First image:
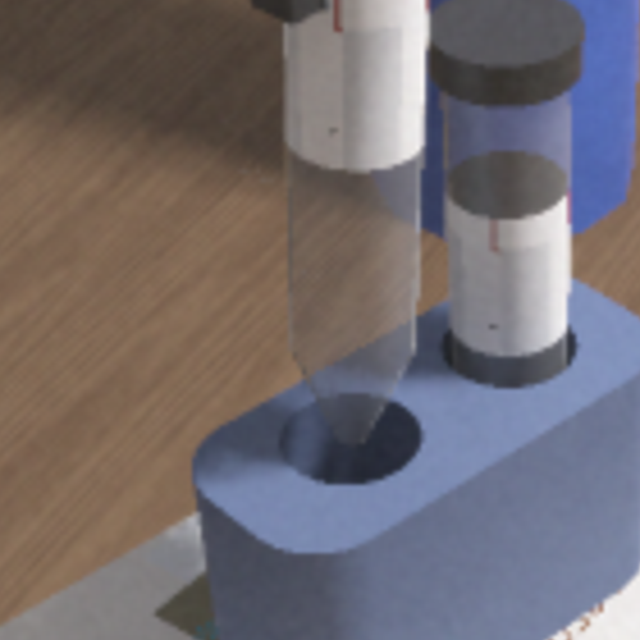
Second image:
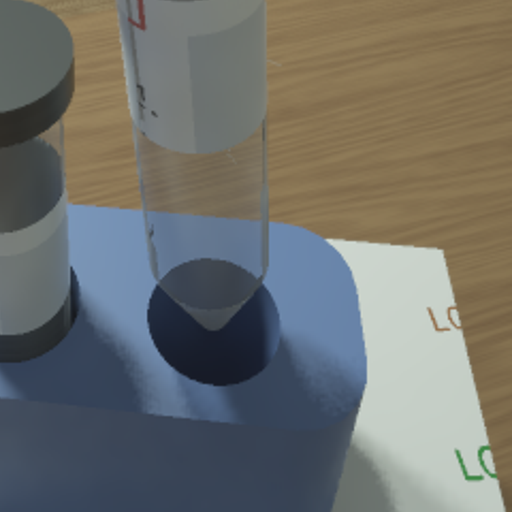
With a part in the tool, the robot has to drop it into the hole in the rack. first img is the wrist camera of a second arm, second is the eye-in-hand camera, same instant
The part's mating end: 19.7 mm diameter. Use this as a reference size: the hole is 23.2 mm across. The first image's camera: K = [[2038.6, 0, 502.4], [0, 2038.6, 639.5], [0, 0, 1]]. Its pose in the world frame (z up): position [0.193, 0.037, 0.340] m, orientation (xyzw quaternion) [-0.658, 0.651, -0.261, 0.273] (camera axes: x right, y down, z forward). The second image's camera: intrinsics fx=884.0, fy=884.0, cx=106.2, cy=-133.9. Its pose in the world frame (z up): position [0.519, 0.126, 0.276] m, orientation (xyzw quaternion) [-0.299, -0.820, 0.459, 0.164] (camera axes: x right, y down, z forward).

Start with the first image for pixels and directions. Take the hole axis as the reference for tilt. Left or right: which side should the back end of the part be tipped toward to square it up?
Left

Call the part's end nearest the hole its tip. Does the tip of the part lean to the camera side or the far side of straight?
It leans to the camera side, by 4°.

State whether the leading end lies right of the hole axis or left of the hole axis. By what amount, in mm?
0 mm
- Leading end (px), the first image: x=351, y=435
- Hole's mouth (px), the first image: x=350, y=438
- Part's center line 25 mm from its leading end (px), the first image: x=352, y=303
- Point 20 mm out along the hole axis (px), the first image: x=342, y=338
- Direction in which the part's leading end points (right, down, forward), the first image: [-0.06, 0.75, 0.66]
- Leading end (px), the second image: x=212, y=316
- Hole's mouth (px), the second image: x=213, y=318
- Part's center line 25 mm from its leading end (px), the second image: x=206, y=224
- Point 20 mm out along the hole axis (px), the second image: x=220, y=246
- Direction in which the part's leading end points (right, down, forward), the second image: [0.10, 0.85, 0.51]
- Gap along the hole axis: 0 mm
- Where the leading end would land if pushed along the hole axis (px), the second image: x=212, y=318
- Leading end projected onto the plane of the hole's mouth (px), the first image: x=351, y=437
